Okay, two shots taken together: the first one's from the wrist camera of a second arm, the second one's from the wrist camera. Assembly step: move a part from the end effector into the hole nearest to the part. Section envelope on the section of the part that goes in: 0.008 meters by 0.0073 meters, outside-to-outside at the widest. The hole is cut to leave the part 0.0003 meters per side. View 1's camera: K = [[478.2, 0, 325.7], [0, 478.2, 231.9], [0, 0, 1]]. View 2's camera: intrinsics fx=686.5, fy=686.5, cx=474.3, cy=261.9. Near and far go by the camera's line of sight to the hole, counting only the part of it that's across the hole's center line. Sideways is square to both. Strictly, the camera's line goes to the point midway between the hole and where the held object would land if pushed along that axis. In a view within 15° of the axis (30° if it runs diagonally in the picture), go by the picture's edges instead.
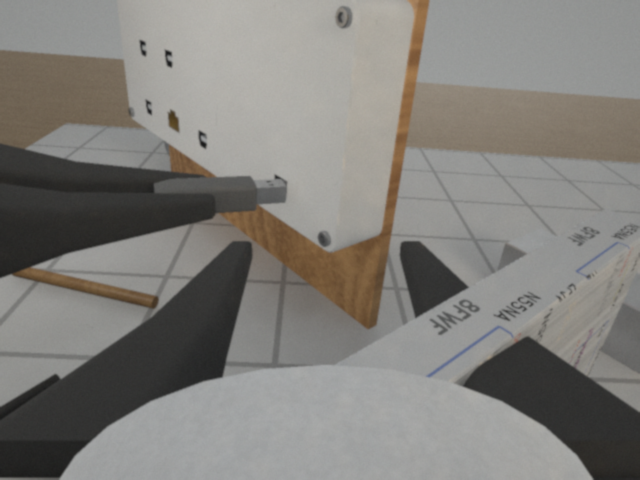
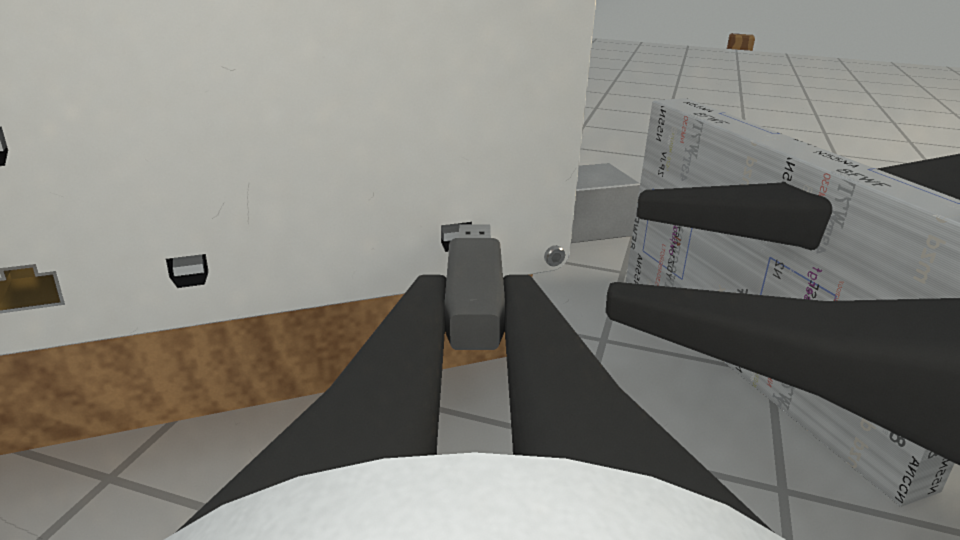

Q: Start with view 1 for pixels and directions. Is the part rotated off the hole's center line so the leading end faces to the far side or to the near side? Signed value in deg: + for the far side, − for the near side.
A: -18
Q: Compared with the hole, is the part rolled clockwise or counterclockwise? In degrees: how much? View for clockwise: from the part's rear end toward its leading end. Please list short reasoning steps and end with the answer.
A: Across its leading end, its midline runs from (283, 200) to (284, 182)
Matched to the hole, that would run from (283, 199) to (284, 182)
So it's rolled about 2° counterclockwise
Answer: 2° counterclockwise
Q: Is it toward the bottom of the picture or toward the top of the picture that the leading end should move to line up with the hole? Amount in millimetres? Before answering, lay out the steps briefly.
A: Leading end at (284, 191), hole at (280, 186)
Gap along the axis ≈ 1.6 mm
Pushed straight in, it lands at (287, 190)
Its miss has a component of 5.2 px toward the bottom of the picture
Scale that way ≈ 2.55 px/mm
Offset = 5.2 / 2.55 = 2.0 mm
Answer: 2.0 mm up
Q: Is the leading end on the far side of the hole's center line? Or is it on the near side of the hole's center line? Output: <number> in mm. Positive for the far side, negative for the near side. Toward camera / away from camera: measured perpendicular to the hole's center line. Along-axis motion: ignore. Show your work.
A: View 1: leading end at (284, 191), hole at (280, 186)
View 2: leading end at (474, 236), hole at (456, 237)
Let g be the gap along the axis, d the offset away from view 1's camera, and s the offset downward in view 1
s ≈ 2.1 mm
In view 1 it looks -0.9 mm out along the axis: 0.84 g + 0.54 d = -0.9
In view 2 it looks 3.8 mm across the axis (right is positive): -0.99 d - 0.14 s = 3.8
Solving: g = 1.6 mm, d = -4.1 mm
Answer: -4.1
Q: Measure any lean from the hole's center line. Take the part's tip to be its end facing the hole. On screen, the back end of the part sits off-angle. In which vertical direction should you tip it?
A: Down
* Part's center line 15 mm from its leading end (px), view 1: (245, 193)
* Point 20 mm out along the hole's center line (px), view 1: (236, 197)
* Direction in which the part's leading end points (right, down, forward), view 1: [0.94, -0.08, 0.33]
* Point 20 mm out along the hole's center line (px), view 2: (484, 270)
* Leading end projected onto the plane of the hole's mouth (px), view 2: (472, 234)
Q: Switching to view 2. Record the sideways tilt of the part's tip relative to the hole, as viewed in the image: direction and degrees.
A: Right, 16°
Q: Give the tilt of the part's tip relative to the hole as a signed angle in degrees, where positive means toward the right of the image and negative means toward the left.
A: +16°
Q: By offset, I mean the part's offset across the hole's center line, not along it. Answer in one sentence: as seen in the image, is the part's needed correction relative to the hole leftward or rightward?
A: Its needed correction is leftward.
